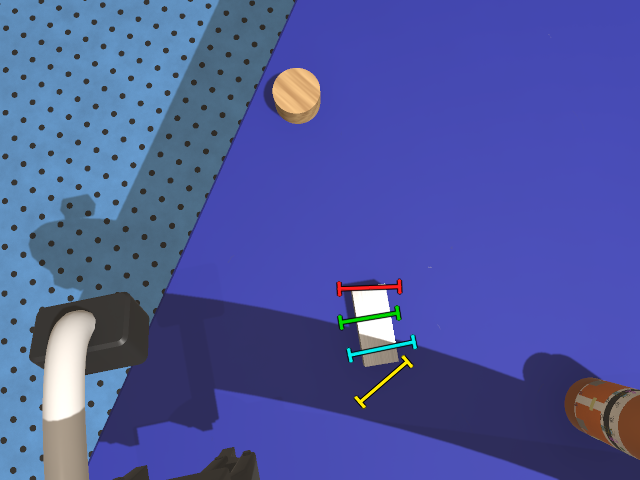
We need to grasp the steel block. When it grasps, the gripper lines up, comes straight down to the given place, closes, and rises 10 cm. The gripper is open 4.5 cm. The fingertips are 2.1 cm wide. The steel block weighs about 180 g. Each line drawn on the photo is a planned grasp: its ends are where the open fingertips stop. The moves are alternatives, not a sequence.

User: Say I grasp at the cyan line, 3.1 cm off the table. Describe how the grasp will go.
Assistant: The fingers miss it, and close on air.

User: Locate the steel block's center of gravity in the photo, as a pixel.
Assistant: [373, 324]

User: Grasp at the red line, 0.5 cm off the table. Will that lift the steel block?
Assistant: Yes
